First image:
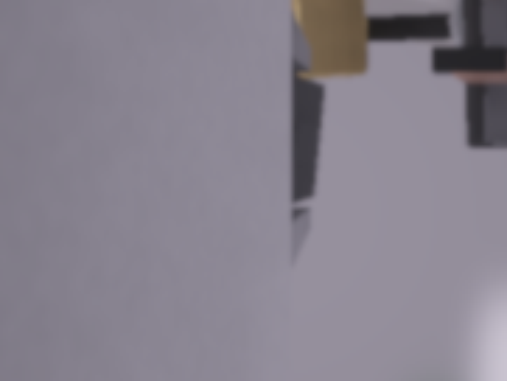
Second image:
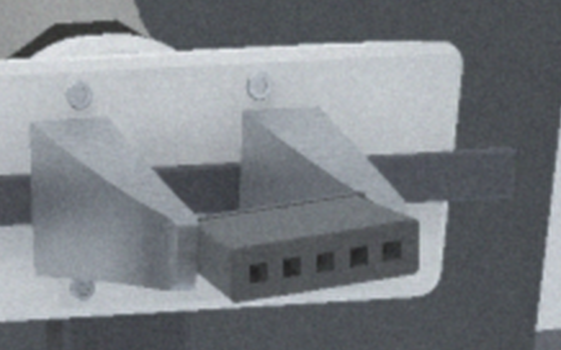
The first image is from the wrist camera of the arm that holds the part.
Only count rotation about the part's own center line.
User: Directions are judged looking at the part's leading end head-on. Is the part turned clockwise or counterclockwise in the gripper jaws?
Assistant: counterclockwise
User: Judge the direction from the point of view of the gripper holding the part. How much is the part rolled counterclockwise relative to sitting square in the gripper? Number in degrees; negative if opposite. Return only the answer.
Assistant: -6
